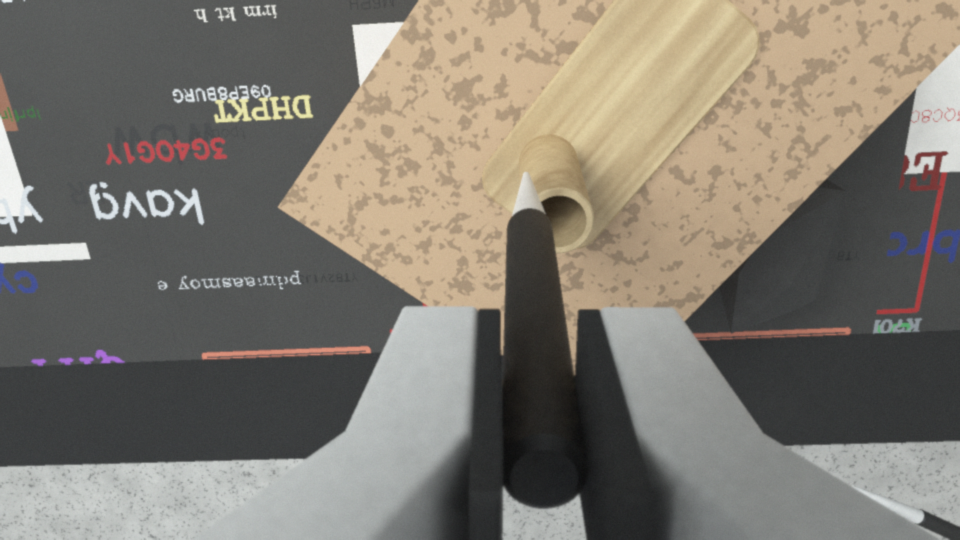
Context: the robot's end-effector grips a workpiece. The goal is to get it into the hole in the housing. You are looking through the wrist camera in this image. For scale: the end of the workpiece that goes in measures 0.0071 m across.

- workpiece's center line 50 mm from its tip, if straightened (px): (535, 273)

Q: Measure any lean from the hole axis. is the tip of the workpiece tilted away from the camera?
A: yes
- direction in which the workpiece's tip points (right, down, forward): [0.04, -0.35, 0.94]
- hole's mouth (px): (558, 221)
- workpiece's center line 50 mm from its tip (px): (530, 247)
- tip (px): (526, 174)
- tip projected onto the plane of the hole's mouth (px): (525, 170)

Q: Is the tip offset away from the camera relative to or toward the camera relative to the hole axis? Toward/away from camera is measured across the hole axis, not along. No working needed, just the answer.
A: toward
